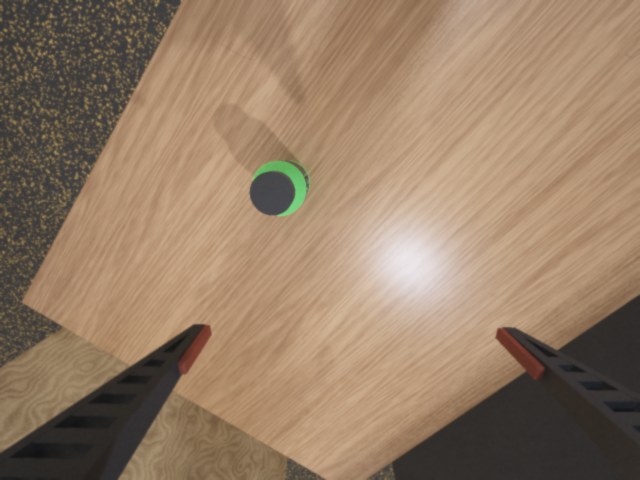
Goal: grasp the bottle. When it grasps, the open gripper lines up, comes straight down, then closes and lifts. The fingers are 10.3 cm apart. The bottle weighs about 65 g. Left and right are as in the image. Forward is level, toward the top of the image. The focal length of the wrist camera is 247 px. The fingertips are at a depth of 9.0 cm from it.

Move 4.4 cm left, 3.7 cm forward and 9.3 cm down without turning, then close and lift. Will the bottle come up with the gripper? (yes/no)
yes

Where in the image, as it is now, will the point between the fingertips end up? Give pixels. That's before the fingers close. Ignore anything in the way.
[274, 192]

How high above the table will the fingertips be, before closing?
7.5 cm

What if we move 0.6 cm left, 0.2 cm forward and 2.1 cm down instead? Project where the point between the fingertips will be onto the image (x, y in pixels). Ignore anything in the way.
[333, 294]

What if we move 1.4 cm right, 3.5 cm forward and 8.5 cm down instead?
[362, 198]

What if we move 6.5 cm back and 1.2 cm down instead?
[344, 424]
